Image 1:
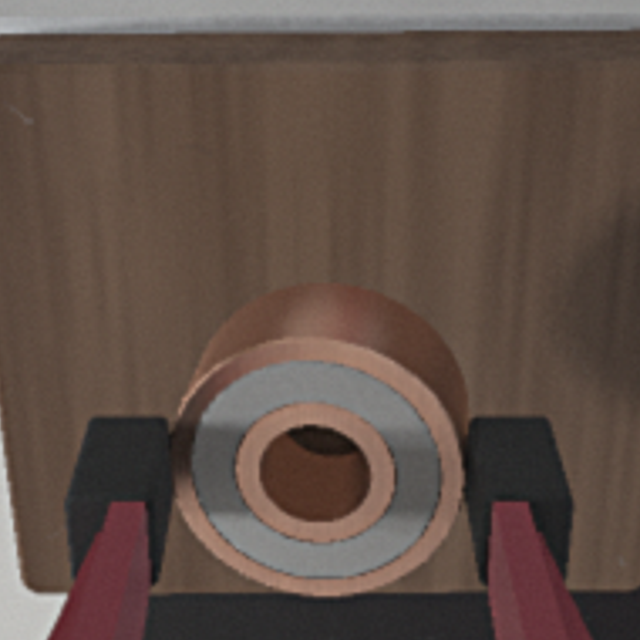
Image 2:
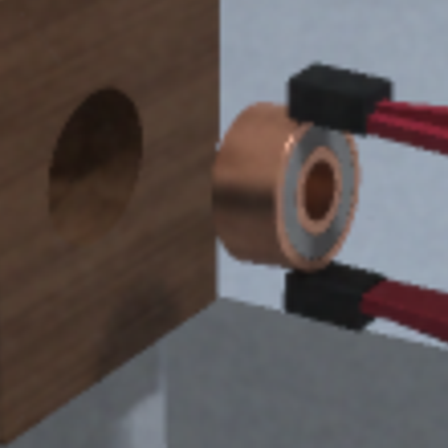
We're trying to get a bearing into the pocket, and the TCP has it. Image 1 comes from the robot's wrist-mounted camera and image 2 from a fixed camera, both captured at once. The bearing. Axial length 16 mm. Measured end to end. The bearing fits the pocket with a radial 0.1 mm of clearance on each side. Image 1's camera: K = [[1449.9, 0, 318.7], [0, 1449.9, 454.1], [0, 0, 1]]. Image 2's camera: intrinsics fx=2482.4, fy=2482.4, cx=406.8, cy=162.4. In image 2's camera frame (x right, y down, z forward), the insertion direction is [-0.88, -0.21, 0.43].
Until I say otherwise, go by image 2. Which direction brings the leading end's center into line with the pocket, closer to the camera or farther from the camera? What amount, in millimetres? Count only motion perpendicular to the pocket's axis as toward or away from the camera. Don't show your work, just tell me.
13.7 mm closer
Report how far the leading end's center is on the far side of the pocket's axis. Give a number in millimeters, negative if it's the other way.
+13.7
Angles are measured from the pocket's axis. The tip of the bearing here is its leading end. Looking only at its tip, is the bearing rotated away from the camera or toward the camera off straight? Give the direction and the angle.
Away from the camera, 3°
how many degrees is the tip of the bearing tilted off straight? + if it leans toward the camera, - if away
-3°
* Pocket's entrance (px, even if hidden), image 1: (319, 397)
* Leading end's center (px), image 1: (330, 411)
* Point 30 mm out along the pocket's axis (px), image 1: (319, 502)
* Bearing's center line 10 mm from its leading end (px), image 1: (321, 449)
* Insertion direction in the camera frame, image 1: [0.00, -0.50, 0.87]
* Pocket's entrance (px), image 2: (96, 167)
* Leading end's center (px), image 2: (256, 182)
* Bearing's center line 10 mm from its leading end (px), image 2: (295, 187)
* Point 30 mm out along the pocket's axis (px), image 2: (212, 197)
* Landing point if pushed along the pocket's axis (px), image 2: (134, 151)
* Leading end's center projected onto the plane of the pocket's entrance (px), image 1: (328, 308)
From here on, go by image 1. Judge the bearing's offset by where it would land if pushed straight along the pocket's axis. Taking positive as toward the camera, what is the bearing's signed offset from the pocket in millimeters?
+14.7 mm
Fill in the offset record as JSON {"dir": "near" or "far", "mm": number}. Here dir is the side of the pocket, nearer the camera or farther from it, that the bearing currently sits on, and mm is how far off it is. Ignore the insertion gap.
{"dir": "near", "mm": 14.7}
